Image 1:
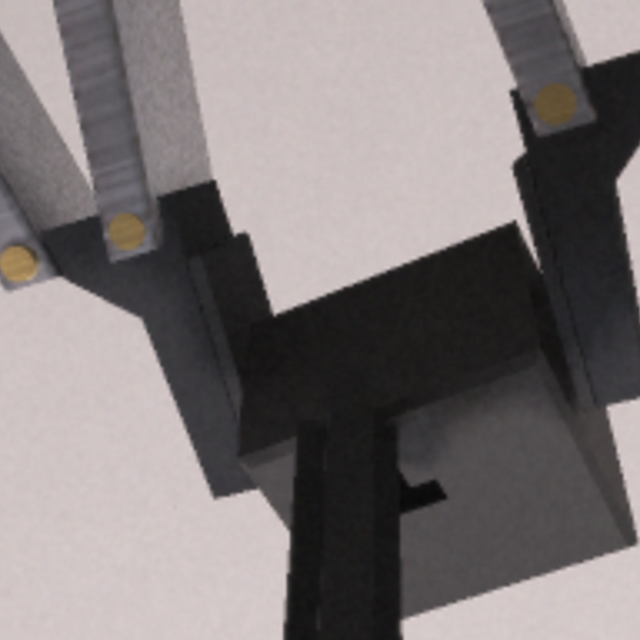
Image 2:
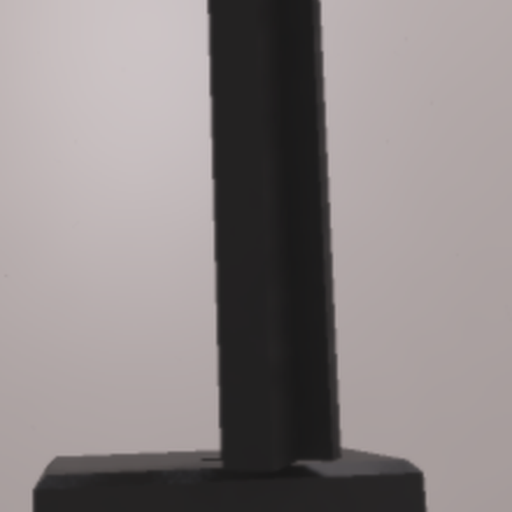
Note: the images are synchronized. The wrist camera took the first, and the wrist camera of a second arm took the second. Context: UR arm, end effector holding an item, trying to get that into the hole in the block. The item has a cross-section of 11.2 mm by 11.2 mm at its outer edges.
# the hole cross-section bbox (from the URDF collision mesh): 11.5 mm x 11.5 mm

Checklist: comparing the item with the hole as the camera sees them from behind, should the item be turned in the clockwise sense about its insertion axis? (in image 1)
No
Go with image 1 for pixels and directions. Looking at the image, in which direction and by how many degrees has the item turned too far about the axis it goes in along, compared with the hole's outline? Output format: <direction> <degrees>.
clockwise 28
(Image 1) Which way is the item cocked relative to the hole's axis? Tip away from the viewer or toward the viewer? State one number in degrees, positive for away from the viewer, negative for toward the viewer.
3
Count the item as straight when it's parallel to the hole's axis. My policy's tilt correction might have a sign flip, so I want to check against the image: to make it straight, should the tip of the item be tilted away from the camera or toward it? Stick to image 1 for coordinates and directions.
The tip should be tilted toward the camera.
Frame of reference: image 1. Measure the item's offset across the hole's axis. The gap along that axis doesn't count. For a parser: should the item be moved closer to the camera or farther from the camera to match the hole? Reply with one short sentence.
It should be moved farther from the camera.
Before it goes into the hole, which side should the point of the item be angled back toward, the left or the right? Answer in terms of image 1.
It should be angled back toward the left.
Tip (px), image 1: [349, 405]
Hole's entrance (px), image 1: [383, 482]
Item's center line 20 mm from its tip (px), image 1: [346, 530]
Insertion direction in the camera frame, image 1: [0.01, -0.61, 0.79]
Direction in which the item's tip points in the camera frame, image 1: [0.04, -0.57, 0.82]
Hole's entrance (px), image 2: [261, 459]
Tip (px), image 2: [267, 463]
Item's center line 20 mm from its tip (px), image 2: [260, 247]
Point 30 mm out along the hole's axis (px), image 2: [247, 180]
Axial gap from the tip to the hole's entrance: 0.000 m
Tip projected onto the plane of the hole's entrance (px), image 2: [267, 468]
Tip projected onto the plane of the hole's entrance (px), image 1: [349, 403]
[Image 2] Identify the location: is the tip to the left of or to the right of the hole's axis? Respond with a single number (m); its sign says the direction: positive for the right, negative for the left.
0.001
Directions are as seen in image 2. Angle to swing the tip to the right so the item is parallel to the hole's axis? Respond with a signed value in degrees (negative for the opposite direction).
1
